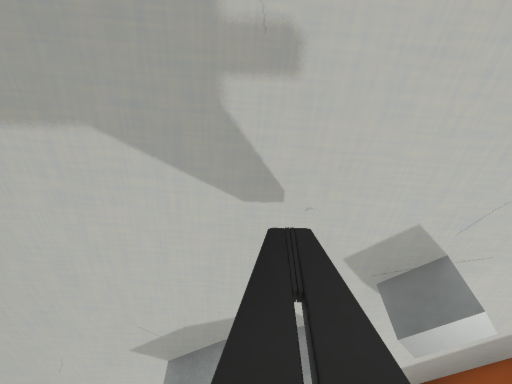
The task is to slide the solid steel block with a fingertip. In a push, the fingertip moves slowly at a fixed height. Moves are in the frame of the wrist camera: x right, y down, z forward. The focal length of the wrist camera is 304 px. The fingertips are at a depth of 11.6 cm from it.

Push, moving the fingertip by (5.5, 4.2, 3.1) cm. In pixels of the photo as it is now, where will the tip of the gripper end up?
(396, 310)

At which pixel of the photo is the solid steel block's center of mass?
(431, 306)

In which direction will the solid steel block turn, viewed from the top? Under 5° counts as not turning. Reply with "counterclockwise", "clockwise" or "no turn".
counterclockwise

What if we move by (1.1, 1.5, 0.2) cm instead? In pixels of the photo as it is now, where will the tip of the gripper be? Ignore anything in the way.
(315, 271)

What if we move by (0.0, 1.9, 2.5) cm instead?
(282, 265)
